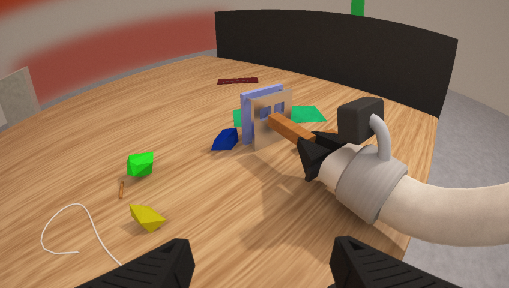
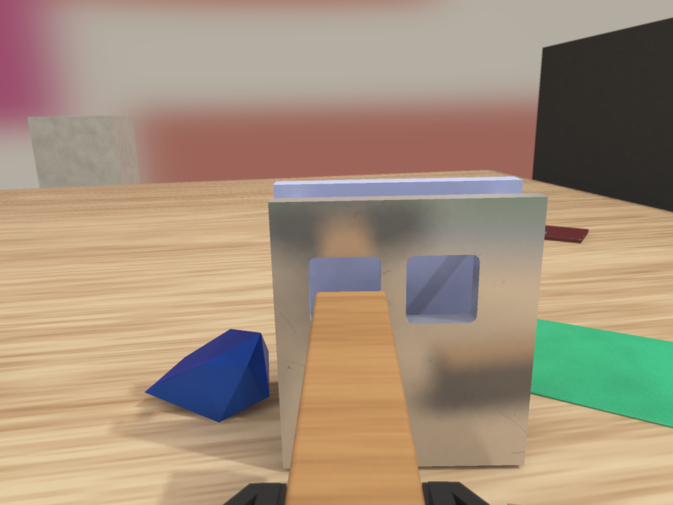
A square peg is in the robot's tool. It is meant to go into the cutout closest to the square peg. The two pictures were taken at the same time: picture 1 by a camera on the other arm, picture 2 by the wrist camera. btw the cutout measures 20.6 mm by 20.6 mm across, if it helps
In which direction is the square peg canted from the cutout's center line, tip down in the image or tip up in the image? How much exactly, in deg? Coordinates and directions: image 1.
up, 3 degrees

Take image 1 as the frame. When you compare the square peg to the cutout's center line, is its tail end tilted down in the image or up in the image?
down

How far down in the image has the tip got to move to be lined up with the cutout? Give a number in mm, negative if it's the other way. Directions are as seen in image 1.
-2

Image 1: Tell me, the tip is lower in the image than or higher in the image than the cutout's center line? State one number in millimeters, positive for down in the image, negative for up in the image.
2

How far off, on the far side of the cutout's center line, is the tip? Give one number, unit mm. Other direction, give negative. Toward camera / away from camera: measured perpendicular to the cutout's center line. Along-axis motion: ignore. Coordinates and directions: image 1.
3

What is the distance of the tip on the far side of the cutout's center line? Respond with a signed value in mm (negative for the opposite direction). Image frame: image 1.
3

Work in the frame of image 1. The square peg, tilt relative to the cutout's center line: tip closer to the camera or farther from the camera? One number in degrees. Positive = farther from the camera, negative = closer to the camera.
-1

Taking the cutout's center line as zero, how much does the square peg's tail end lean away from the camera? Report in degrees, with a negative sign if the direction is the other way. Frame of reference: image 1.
1
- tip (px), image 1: (272, 118)
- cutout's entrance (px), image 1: (265, 113)
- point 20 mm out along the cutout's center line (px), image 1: (274, 118)
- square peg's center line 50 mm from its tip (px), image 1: (296, 134)
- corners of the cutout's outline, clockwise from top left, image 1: (259, 109), (270, 105), (270, 117), (260, 121)
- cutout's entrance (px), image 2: (345, 291)
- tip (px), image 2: (351, 323)
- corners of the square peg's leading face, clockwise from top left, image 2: (315, 292), (386, 291), (385, 354), (317, 355)
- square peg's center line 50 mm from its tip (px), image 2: (353, 457)
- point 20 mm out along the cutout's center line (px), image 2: (345, 319)
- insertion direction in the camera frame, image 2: [0.01, -0.26, 0.96]
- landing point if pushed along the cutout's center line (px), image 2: (349, 303)
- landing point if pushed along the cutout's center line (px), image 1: (266, 115)

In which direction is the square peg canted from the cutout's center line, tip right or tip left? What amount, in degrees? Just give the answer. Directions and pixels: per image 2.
right, 1 degree

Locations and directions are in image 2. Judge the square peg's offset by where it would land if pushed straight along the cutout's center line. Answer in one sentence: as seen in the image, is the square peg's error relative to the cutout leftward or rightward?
Its error is rightward.

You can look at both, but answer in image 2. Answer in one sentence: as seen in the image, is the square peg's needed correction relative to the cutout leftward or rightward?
Its needed correction is leftward.

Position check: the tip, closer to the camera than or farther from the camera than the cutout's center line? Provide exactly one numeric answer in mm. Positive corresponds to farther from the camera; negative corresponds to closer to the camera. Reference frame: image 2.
4

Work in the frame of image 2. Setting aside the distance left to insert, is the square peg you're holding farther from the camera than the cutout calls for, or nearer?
Farther
